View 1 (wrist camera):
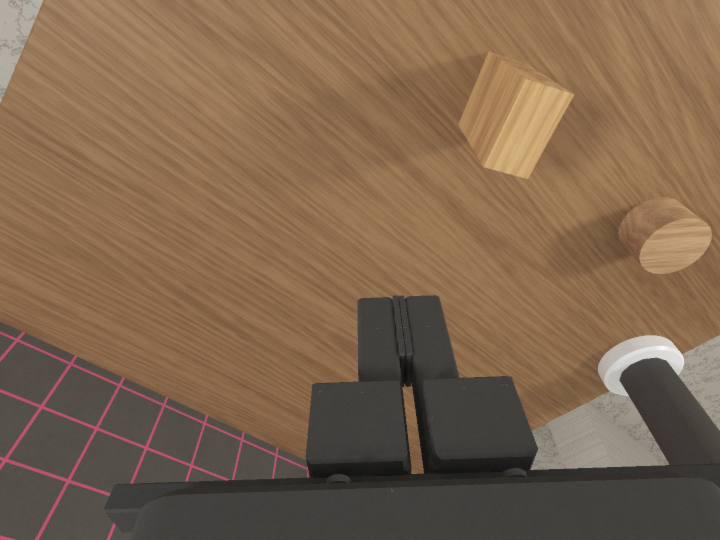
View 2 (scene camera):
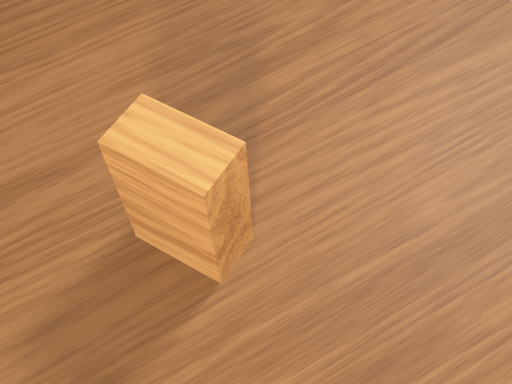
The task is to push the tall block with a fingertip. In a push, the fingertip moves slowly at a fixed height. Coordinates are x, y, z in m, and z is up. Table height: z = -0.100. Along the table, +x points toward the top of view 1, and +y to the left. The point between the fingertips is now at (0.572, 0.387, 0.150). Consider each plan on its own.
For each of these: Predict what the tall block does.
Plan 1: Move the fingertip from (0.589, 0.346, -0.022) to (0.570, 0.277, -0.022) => It starts to tip over.
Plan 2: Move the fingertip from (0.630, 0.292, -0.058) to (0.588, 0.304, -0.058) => It slides, and turns counterclockwise by about 20° (seen from above).
